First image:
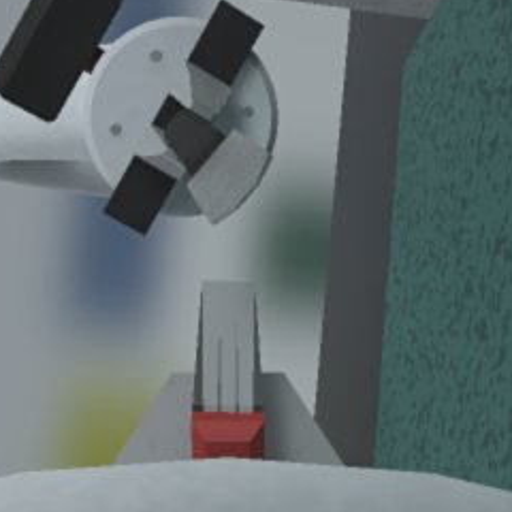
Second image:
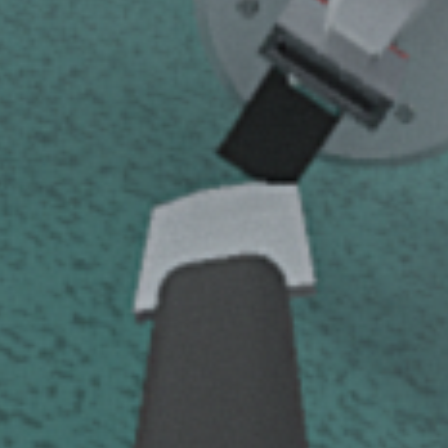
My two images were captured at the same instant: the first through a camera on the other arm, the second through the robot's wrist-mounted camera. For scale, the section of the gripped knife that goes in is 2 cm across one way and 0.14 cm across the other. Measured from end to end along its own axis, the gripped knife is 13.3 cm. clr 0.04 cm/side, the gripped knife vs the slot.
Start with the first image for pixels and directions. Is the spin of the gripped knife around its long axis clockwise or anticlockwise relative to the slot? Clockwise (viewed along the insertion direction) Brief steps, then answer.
Across its tip, its midline runs from (236, 208) to (258, 183)
Matched to the slot, that would run from (247, 212) to (247, 179)
So it's rolled about 42° anticlockwise
=> Anticlockwise

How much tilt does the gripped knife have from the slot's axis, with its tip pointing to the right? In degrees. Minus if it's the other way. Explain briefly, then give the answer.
Tip at (247, 196)
50 mm back along its center line: (215, 162)
If it were straight, that would be at (243, 144)
The difference has a component of 28.8 px to the left
At about 3.79 px/mm, that's 28.8 / 3.79 = 7.6 mm
Its tail end leans asin(7.6 / 50) = 9° that way, so its tip points to the right
=> +9

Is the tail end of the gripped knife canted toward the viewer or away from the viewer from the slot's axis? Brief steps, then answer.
Tip at (247, 196)
50 mm back along its center line: (215, 162)
If it were straight, that would be at (243, 144)
The difference has a component of 16.6 px away from the viewer
At about 3.75 px/mm, that's 16.6 / 3.75 = 4.4 mm
Its tail end leans asin(4.4 / 50) = 5° that way, so its tip points toward the viewer
=> Away

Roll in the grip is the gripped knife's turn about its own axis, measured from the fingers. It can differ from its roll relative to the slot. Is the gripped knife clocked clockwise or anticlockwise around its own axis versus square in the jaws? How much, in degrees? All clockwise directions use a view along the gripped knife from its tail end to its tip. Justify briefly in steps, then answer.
Across its tip, its midline runs from (236, 208) to (258, 183)
Square in the fingers, that would run from (239, 210) to (255, 181)
So it's rolled about 11° anticlockwise
=> 11° anticlockwise

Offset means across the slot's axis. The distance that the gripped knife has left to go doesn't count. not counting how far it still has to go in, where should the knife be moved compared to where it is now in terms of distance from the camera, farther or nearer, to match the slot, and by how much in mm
farther, 5.3 mm

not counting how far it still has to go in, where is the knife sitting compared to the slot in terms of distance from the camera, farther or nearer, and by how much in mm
nearer, 5.3 mm
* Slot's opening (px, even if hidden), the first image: (228, 364)
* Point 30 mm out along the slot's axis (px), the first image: (228, 287)
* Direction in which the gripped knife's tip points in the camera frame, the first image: [0.15, 0.30, -0.94]
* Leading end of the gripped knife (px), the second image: (226, 189)
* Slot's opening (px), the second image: (325, 78)
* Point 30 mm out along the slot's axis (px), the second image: (305, 120)
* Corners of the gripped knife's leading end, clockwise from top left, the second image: (201, 191), (249, 183), (250, 188), (202, 196)
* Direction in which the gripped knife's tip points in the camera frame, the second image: [-0.01, -0.35, 0.94]
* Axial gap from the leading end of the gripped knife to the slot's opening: 69.3 mm
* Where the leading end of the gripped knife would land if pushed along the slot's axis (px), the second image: (288, 80)
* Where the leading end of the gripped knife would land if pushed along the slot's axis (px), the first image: (256, 329)

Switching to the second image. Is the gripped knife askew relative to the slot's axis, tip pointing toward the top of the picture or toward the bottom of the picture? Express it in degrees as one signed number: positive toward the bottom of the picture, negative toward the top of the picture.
+4
